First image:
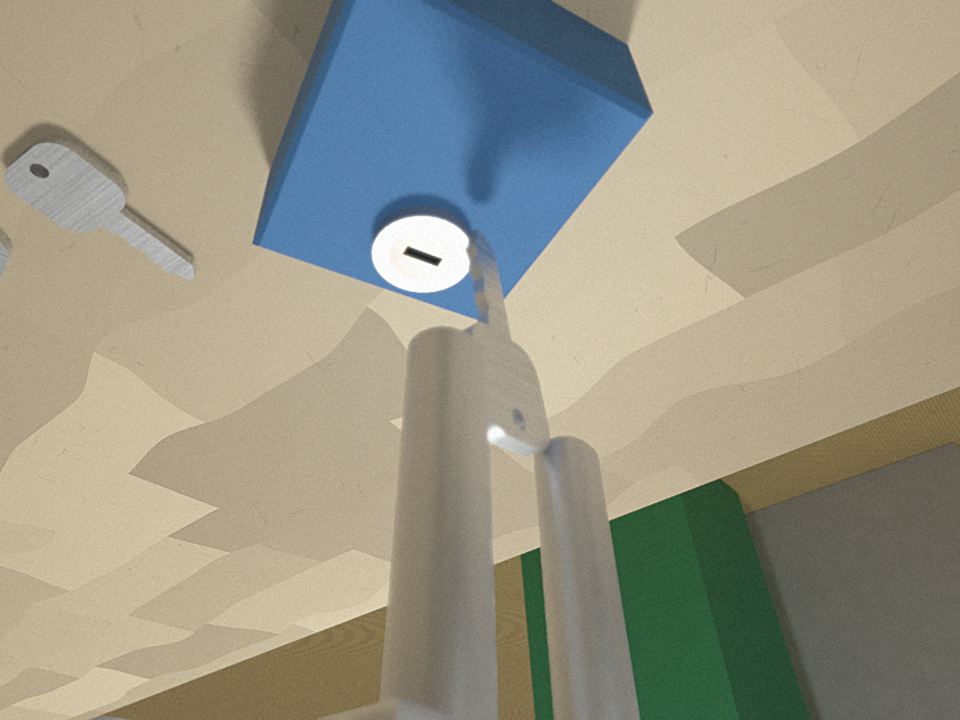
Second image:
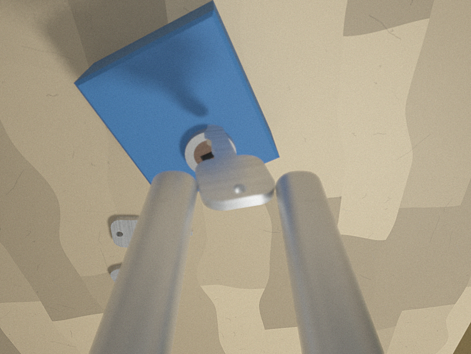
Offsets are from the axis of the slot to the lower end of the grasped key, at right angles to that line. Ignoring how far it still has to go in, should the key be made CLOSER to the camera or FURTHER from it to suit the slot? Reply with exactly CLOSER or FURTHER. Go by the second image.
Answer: FURTHER

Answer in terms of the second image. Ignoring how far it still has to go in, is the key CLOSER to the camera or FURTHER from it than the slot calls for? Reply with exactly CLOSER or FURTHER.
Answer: CLOSER

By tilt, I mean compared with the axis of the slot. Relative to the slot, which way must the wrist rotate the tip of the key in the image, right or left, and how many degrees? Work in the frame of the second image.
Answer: Right, 11 degrees

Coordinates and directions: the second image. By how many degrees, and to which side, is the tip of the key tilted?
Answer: 11° to the left

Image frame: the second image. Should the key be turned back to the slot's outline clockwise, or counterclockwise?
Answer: counterclockwise
